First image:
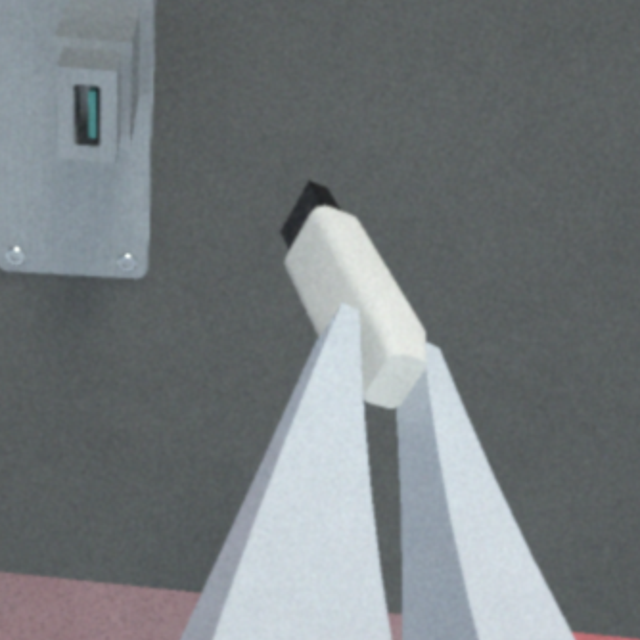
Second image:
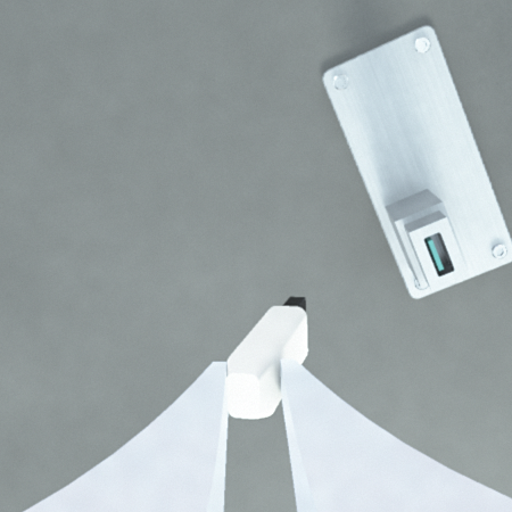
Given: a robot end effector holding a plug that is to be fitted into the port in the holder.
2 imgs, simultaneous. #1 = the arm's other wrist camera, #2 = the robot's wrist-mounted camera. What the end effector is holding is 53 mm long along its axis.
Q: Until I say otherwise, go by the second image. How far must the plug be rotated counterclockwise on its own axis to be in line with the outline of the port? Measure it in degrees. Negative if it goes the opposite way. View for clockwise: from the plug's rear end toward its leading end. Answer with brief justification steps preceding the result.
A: Across its leading end, its midline runs from (290, 317) to (306, 318)
Matched to the port, that would run from (290, 320) to (305, 315)
So it's rolled about 22° clockwise
=> 22
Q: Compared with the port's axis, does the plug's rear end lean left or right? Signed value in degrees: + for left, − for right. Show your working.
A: Leading end at (298, 317)
50 mm back along its center line: (247, 390)
If it were straight, that would be at (296, 388)
The difference has a component of 49.7 px left
At about 4.81 px/mm, that's 49.7 / 4.81 = 10.3 mm
Its rear end leans asin(10.3 / 50) = 12° that way, so its leading end points right
=> 12
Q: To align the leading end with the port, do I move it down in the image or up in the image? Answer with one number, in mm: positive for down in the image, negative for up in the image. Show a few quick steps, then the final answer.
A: Leading end at (298, 317), port at (439, 254)
Gap along the axis ≈ 25.4 mm
Pushed straight in, it lands at (298, 293)
Its miss has a component of 40.7 px down in the image
Scale that way ≈ 3.27 px/mm
Offset = 40.7 / 3.27 = 12.4 mm
=> -12.4
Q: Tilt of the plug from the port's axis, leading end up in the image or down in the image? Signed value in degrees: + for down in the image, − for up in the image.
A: -1
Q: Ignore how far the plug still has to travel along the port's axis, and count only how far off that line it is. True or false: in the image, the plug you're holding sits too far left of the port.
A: True
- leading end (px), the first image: (303, 209)
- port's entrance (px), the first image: (87, 115)
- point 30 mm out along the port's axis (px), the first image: (69, 176)
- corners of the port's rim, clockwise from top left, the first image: (73, 83), (100, 86), (100, 146), (74, 144)
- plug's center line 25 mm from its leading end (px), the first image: (341, 281)
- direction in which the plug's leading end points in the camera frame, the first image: [-0.29, -0.60, 0.75]
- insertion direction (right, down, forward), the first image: [-0.10, -0.55, 0.83]
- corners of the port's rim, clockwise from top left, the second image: (423, 238), (440, 231), (455, 270), (438, 277)
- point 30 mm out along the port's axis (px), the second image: (459, 279)
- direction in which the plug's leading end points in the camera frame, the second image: [0.27, -0.28, 0.92]
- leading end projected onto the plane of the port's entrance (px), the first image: (294, 157)
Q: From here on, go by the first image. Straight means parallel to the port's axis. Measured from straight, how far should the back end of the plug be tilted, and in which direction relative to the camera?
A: 4°, toward the camera
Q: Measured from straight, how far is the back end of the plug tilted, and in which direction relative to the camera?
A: 4°, away from the camera
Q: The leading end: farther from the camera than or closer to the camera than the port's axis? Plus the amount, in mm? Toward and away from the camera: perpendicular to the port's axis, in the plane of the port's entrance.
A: 5.8 mm farther
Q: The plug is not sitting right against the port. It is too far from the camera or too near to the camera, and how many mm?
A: Too far from the camera, by 5.8 mm.
